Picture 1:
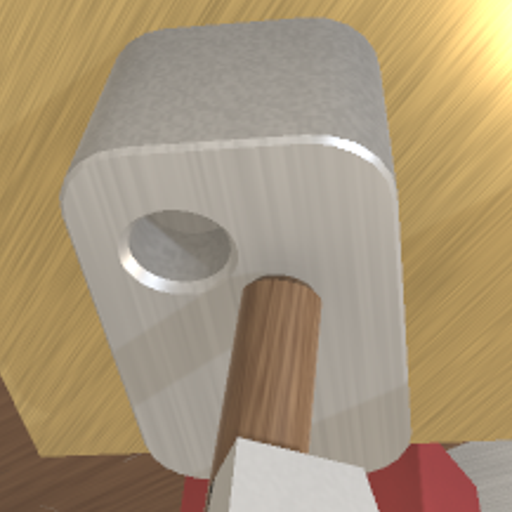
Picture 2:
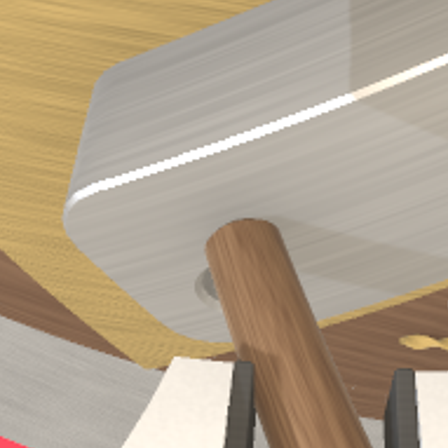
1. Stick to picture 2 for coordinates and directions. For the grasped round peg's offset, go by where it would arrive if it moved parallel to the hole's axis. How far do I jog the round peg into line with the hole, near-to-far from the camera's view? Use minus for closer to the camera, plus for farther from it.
+14.8 mm

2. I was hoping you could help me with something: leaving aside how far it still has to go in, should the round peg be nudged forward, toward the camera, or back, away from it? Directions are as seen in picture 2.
back

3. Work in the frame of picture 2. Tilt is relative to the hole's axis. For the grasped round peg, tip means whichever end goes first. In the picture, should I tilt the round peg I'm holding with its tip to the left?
No

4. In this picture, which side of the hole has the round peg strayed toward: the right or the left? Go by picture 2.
It has strayed toward the left.
